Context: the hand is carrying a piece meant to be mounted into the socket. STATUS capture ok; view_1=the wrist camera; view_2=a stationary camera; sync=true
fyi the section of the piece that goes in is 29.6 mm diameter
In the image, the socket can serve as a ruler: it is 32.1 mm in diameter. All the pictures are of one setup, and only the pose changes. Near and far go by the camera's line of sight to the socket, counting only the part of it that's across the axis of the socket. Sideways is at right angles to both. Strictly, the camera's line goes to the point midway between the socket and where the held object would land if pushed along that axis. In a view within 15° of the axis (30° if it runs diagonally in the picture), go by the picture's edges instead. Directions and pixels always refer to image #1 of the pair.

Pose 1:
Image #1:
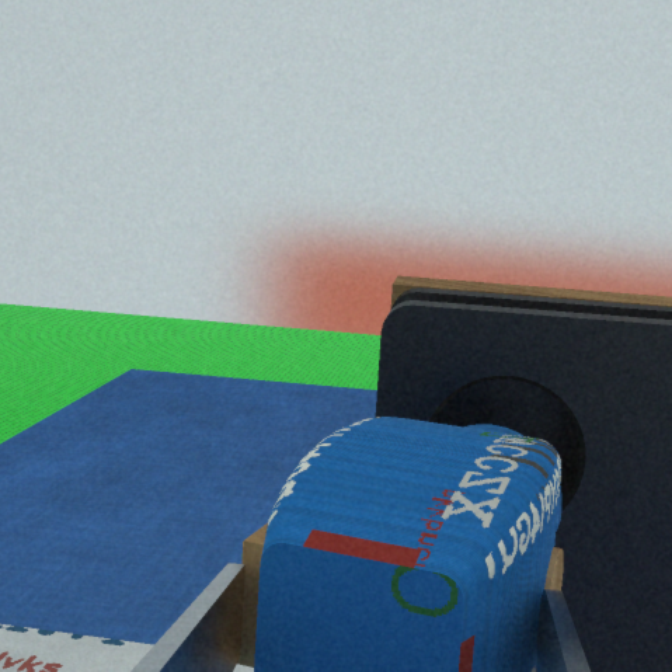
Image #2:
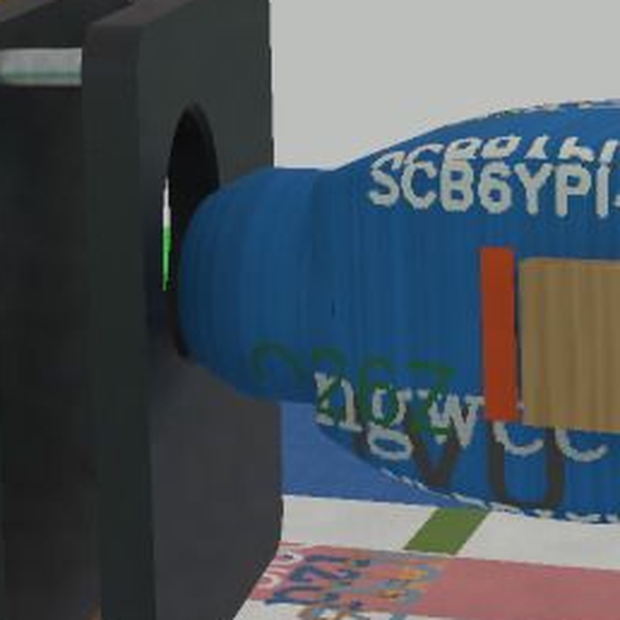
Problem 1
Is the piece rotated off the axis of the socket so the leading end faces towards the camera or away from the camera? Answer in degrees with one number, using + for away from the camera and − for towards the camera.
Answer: +2.9
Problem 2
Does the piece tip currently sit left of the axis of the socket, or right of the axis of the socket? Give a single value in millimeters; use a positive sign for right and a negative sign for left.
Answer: -2.1

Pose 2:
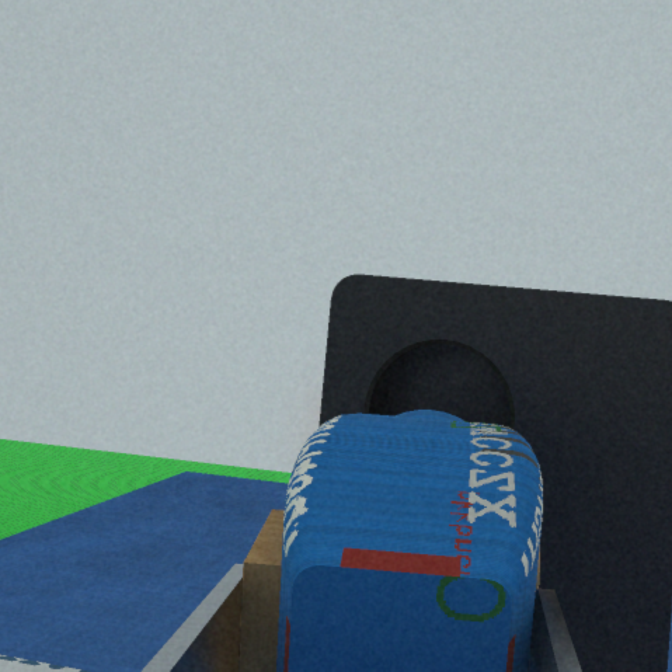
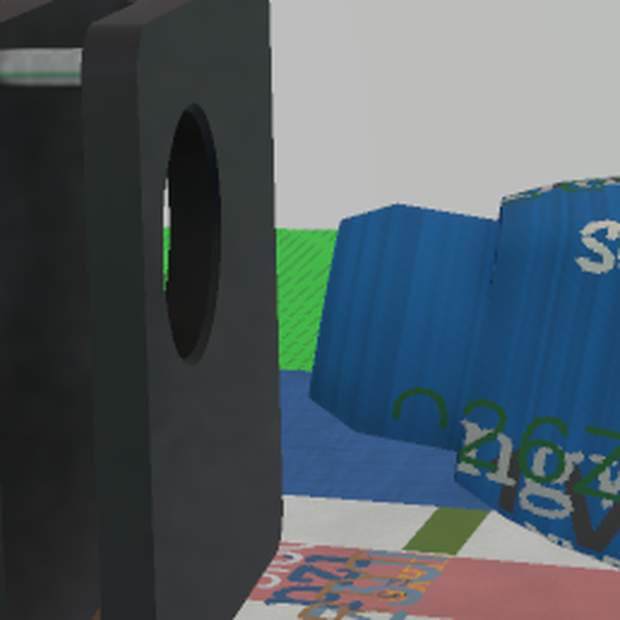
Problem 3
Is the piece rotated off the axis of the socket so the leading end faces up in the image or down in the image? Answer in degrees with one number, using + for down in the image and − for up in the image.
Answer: -11.2
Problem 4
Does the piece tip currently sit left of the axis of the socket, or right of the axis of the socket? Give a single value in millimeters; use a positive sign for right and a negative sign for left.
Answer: -0.2

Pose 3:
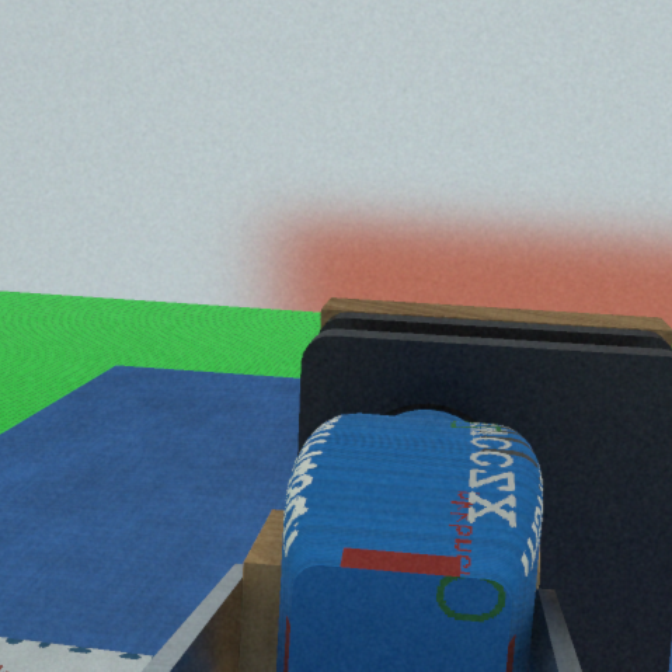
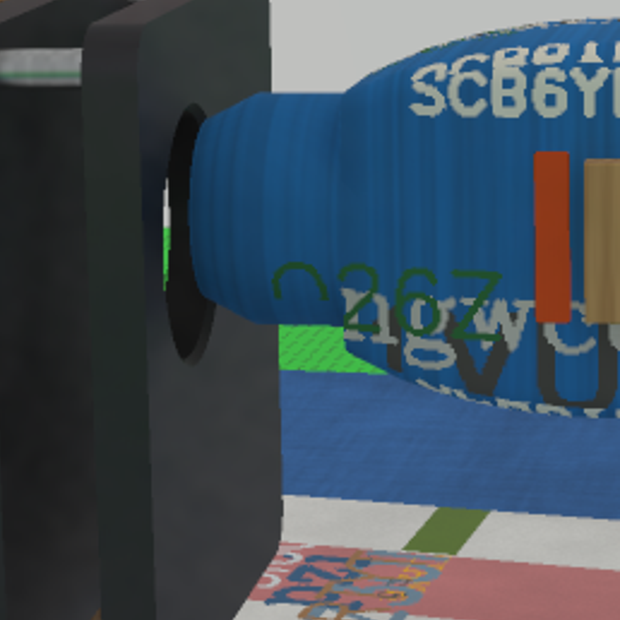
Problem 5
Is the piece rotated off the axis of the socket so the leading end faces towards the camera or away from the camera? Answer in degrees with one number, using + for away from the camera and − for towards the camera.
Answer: 0.0

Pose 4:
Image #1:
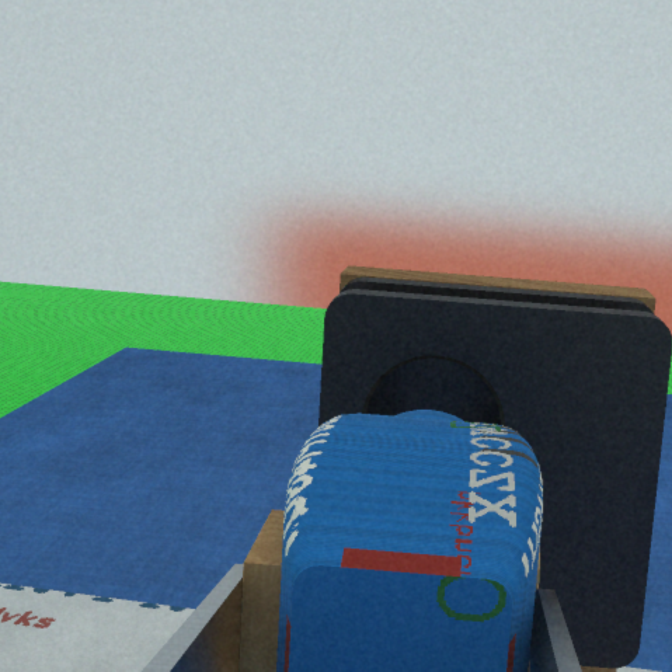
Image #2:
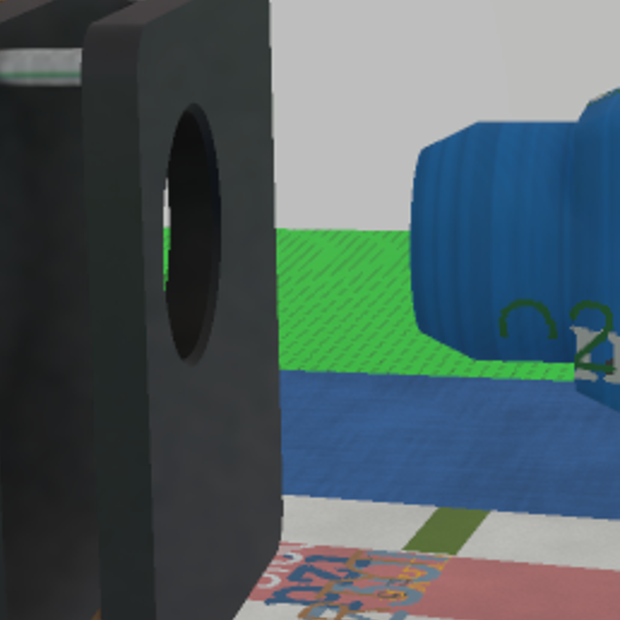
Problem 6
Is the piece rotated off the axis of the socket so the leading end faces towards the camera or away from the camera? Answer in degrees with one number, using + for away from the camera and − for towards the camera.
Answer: 0.0
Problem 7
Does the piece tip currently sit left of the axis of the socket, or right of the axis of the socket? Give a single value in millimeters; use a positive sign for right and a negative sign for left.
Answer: +0.1

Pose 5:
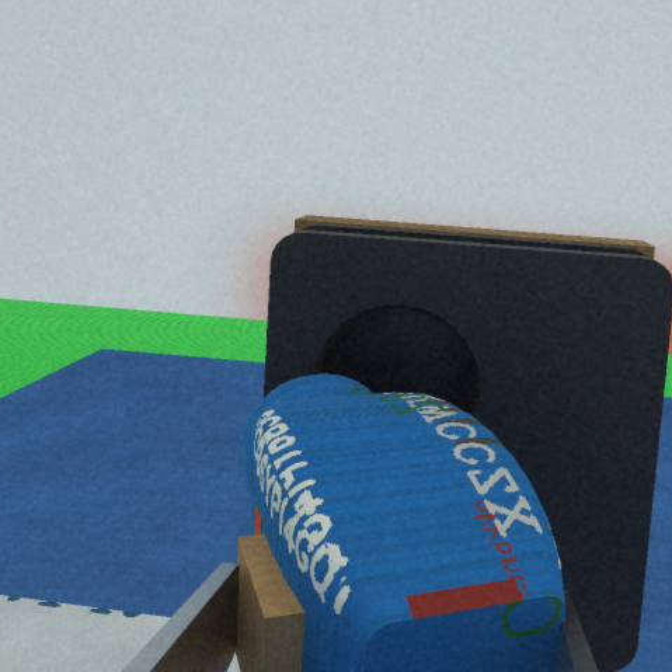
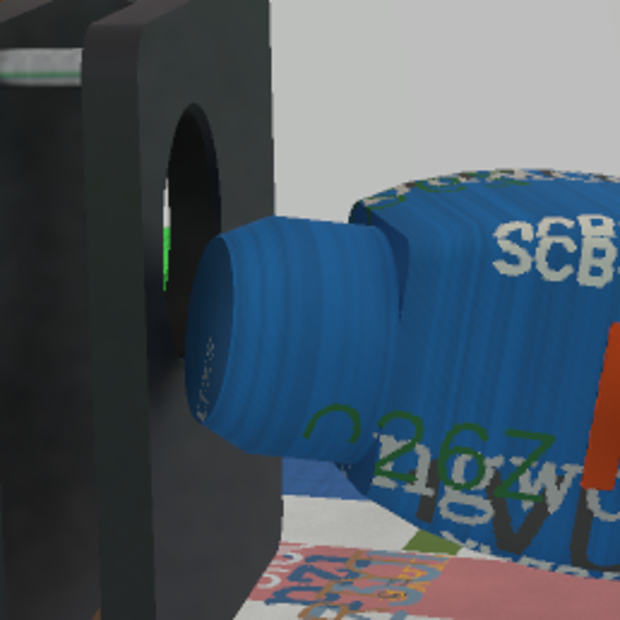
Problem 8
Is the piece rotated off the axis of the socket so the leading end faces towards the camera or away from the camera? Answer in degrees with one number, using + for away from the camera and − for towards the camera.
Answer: -0.8
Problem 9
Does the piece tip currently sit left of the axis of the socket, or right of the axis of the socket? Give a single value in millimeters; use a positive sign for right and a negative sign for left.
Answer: -12.7

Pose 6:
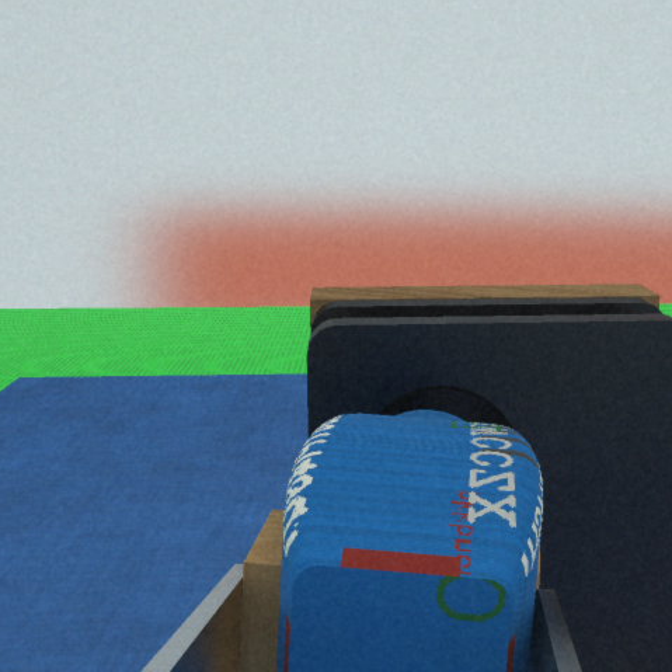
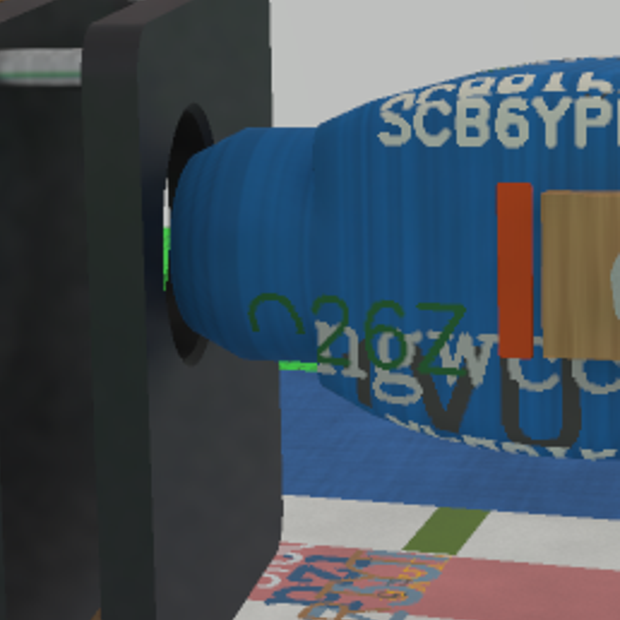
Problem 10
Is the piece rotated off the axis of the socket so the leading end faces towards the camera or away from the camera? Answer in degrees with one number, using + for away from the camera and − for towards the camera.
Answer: +2.7
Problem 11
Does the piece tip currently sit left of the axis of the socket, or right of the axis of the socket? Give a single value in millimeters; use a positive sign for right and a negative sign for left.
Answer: -2.7
